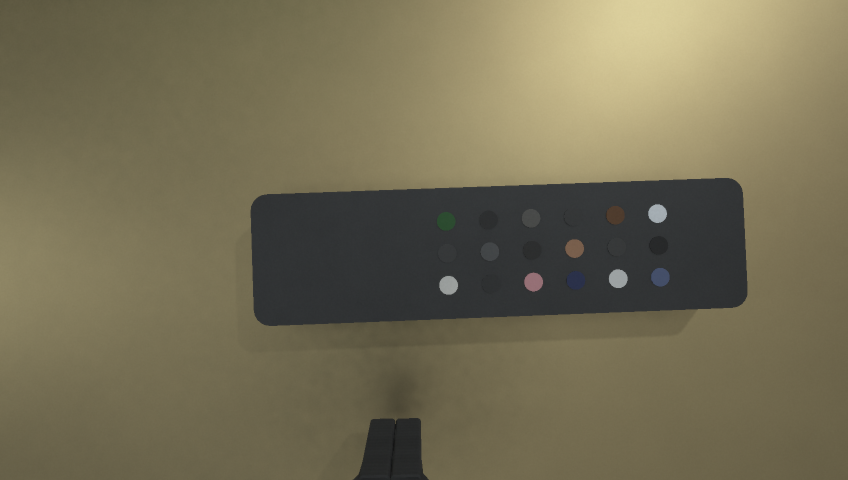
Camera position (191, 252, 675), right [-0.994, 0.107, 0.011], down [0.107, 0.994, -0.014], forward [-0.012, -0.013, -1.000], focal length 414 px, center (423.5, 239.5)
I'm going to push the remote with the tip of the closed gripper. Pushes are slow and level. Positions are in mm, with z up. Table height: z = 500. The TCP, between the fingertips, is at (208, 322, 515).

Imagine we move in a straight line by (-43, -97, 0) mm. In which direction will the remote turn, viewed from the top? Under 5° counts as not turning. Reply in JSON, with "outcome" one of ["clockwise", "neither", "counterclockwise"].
{"outcome": "clockwise"}

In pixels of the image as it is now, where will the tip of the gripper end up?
(478, 173)

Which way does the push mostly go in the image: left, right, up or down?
up

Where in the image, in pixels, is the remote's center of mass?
(495, 250)
